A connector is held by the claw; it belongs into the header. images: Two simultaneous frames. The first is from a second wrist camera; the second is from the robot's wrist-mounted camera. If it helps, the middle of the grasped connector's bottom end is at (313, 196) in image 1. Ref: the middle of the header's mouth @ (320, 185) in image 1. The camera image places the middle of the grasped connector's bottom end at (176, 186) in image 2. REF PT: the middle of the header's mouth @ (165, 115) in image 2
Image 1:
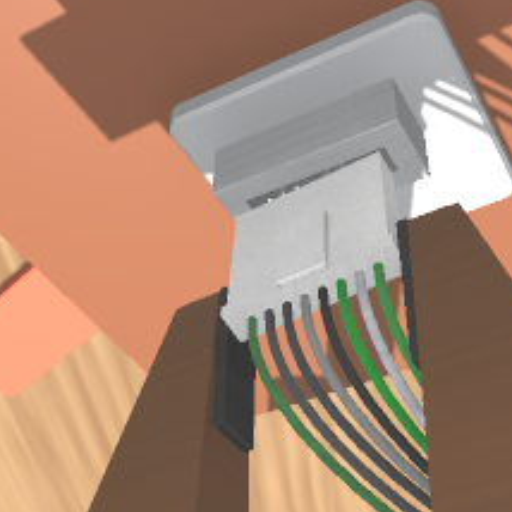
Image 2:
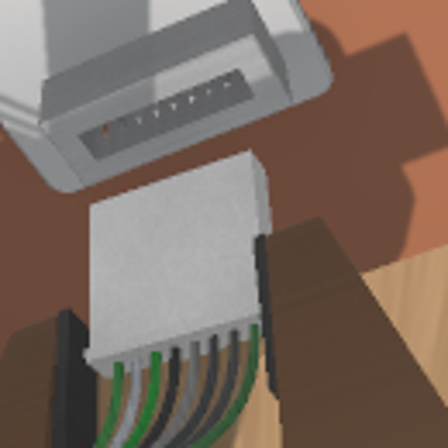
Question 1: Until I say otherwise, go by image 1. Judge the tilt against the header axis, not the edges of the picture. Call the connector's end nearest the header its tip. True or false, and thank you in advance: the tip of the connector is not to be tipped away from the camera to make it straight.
True
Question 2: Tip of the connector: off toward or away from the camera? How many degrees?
Away, 12°
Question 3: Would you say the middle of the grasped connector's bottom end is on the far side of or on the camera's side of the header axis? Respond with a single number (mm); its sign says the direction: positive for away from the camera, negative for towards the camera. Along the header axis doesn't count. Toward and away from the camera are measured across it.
-6.3
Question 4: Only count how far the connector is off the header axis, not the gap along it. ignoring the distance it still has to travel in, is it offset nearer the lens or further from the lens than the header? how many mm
nearer the lens, 6.3 mm
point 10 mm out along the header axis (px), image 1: (322, 225)
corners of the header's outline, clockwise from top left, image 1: (245, 201), (384, 146), (398, 170), (261, 222)
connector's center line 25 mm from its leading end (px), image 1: (313, 284)
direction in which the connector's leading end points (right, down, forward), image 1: [0.02, -0.58, 0.81]
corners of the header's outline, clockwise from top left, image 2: (76, 134), (239, 68), (255, 97), (96, 161)
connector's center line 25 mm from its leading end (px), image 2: (184, 332)
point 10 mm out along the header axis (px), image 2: (166, 158)
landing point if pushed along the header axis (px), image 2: (174, 146)
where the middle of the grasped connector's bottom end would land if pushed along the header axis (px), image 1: (312, 159)
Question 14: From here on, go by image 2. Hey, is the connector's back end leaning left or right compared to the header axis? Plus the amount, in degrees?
right, 1°
